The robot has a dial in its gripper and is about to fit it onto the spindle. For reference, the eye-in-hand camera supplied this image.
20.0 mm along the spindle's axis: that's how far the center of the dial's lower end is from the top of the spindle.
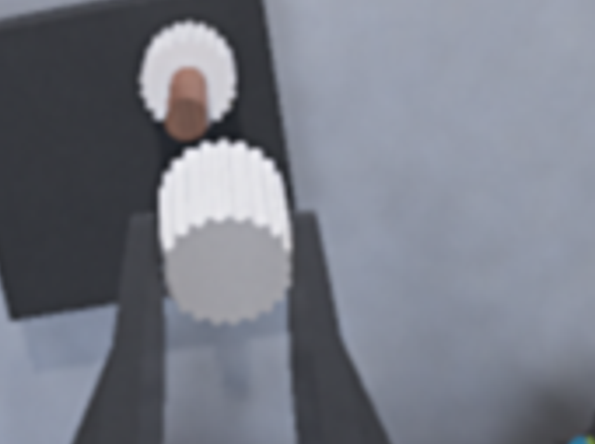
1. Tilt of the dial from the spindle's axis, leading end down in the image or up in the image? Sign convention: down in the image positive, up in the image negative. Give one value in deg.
-14

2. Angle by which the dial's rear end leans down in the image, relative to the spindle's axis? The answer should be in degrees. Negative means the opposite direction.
+14

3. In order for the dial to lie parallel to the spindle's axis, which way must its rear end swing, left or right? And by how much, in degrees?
1 degree left

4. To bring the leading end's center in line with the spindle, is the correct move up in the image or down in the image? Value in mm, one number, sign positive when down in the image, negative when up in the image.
-4.9

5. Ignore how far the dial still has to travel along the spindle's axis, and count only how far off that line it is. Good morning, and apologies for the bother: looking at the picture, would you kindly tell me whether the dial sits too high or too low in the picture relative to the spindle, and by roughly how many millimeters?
Too low, by 4.9 mm

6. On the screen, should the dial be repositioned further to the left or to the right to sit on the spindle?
It should be repositioned further to the left.

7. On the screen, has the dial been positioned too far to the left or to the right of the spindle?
It has been positioned too far to the right.

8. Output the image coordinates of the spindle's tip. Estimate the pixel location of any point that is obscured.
(186, 118)

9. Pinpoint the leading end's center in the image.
(221, 194)

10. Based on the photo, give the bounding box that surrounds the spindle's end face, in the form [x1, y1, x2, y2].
[164, 97, 208, 139]

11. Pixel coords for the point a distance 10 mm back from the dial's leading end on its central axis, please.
(224, 239)

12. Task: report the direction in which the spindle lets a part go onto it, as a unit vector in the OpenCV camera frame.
[-0.02, -0.39, 0.92]

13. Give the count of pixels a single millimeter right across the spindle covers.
7.1

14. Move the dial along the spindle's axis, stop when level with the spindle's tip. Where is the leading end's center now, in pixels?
(218, 151)
